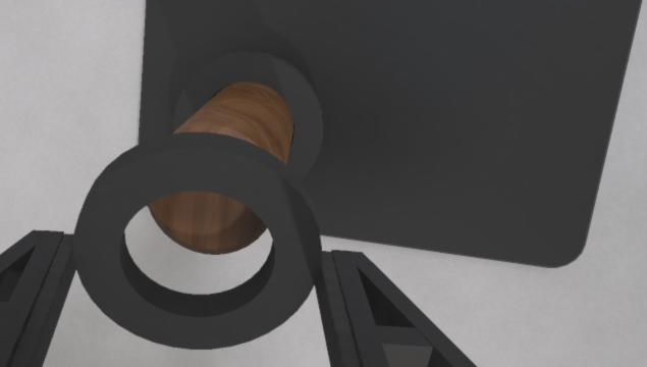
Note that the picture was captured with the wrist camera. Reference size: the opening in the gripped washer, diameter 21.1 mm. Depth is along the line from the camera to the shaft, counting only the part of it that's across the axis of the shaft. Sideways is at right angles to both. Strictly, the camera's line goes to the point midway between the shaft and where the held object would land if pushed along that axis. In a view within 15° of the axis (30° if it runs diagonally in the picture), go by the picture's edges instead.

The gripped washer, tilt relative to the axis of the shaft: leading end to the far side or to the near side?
near side
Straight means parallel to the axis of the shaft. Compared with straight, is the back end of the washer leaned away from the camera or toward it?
Away from the camera
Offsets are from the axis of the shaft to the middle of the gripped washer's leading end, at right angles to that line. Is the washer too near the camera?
No
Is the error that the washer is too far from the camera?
Yes
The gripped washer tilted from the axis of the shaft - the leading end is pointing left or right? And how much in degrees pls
left, 14°
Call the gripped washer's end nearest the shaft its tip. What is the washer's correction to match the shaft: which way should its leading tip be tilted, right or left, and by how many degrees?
Right, 14 degrees
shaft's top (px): (208, 194)
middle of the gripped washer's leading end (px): (198, 236)
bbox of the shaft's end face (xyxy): [151, 137, 266, 249]
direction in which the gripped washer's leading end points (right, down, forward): [0.01, -0.43, 0.90]
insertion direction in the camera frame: [0.17, -0.20, 0.97]
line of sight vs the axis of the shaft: 21°
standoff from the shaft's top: 0.0047 m
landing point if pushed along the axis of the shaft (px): (205, 224)
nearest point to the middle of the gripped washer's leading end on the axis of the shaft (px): (201, 205)
